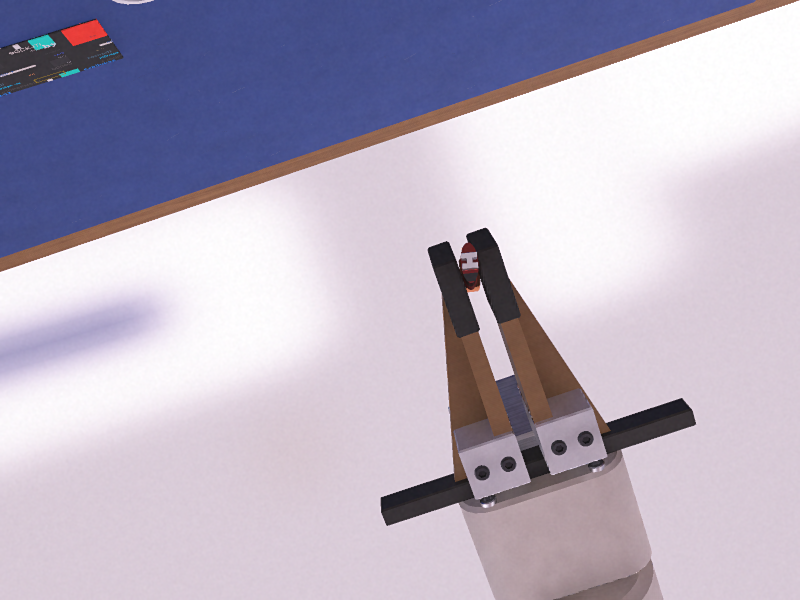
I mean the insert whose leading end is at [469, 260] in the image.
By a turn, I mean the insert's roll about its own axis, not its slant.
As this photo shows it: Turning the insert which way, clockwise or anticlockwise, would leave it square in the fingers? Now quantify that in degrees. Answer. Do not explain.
anticlockwise, 13°

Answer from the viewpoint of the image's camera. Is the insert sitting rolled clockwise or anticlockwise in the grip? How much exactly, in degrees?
clockwise, 13°

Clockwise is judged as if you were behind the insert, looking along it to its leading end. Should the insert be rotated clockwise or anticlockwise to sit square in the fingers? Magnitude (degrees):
clockwise, 13°

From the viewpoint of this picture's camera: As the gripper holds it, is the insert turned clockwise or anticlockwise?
clockwise
